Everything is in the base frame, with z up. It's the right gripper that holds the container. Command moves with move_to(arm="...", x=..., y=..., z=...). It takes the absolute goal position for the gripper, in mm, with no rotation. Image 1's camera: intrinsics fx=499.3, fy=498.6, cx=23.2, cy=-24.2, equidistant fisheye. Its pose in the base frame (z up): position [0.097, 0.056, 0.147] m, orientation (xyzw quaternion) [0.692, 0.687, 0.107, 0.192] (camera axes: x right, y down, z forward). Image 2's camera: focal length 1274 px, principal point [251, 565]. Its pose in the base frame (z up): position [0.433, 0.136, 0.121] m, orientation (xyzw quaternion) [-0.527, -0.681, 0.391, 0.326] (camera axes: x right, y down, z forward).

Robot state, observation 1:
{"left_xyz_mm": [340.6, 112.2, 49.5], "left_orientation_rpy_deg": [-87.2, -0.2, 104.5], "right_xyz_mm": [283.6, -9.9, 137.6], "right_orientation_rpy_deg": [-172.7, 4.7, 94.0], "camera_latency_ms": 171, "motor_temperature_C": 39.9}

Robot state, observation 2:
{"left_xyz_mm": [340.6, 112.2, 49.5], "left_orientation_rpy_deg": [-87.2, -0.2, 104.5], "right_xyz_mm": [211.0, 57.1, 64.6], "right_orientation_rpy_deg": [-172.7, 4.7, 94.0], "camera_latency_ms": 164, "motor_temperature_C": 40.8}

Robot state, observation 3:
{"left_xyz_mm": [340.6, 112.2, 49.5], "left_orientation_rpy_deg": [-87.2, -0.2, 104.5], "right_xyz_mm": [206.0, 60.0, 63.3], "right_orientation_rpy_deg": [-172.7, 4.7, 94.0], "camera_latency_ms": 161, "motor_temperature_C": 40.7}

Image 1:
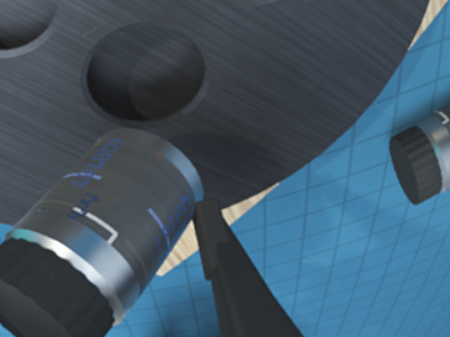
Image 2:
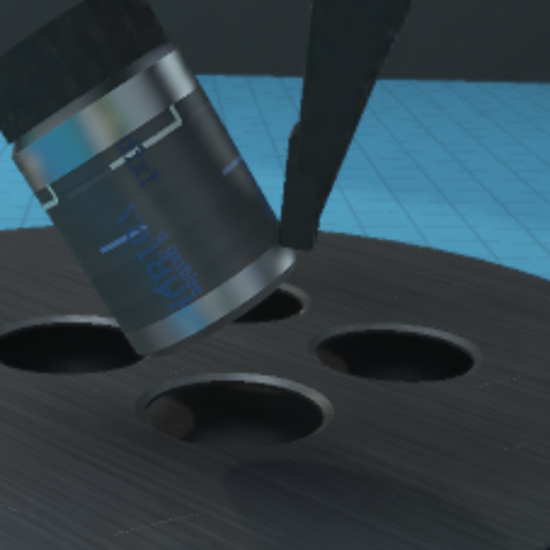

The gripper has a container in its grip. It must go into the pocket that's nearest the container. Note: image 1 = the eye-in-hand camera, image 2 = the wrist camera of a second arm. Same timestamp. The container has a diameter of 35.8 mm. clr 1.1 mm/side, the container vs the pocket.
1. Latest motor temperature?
40.7 C
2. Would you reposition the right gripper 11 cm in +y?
move_to(arm="right", x=206.0, y=170.0, z=63.3)
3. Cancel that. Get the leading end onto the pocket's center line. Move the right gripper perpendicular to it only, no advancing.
move_to(arm="right", x=190.6, y=59.5, z=63.3)
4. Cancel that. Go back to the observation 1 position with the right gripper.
move_to(arm="right", x=283.6, y=-9.9, z=137.6)
